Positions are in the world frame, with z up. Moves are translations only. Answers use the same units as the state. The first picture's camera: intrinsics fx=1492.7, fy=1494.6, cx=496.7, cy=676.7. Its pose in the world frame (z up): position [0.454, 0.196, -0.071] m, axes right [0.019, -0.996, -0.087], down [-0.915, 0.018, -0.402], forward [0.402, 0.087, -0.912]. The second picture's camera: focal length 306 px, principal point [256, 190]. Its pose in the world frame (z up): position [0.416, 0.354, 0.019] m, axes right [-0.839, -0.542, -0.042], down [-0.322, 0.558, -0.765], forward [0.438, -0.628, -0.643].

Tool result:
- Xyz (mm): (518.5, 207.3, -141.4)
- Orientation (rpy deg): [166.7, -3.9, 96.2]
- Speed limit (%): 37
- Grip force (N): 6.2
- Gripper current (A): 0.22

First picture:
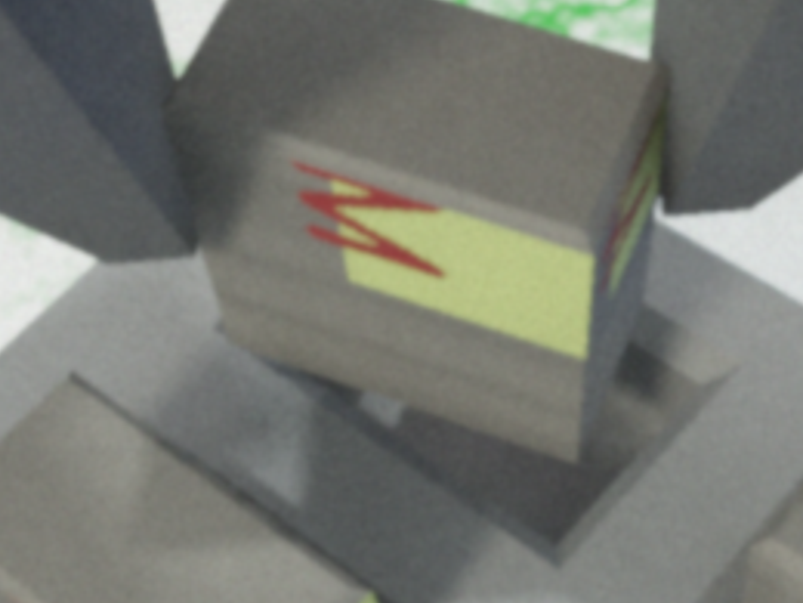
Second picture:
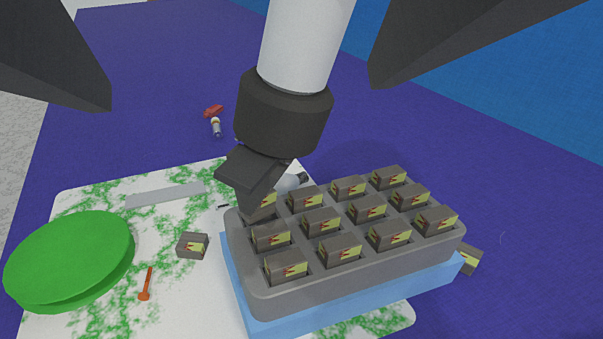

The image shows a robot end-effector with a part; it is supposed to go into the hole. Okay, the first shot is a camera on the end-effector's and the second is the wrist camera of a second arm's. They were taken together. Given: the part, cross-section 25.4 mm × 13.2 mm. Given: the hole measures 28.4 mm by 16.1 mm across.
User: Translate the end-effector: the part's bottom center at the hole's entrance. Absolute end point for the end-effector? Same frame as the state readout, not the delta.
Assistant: (518.3, 205.2, -142.9)

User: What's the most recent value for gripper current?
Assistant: 0.22 A
